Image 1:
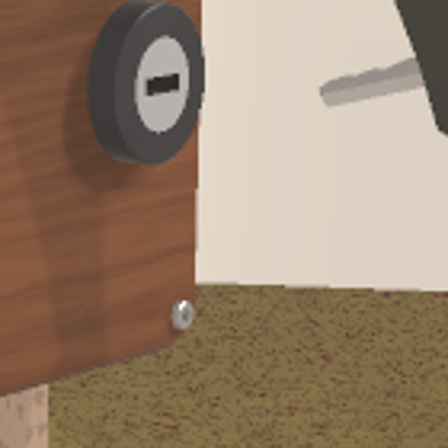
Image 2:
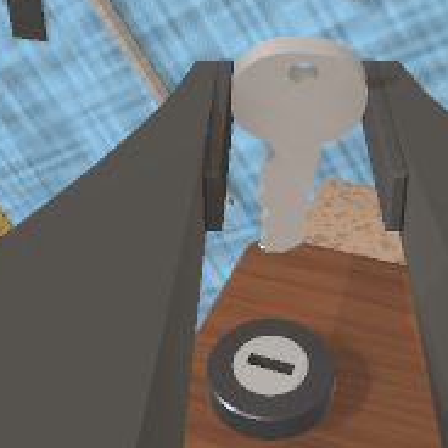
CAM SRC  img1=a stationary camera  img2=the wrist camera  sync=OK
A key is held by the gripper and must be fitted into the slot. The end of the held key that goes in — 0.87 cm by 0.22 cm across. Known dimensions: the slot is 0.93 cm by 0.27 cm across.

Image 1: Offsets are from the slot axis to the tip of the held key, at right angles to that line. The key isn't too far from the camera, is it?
No, it isn't.
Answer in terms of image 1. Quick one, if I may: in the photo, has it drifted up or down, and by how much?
Up, 2.0 mm
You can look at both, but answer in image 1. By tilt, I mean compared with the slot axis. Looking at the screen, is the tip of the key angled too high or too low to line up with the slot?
Too low
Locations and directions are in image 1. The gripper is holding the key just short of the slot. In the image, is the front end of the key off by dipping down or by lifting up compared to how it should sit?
down
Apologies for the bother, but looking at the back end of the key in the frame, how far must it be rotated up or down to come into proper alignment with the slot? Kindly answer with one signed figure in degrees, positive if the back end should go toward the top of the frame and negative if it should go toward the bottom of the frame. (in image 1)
-14°
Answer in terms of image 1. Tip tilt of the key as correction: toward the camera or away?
As correction, the tip should be tilted 13° toward the camera.
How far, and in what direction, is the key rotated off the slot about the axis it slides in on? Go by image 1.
19 degrees counterclockwise
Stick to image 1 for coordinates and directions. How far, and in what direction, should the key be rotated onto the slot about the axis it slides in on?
19 degrees clockwise
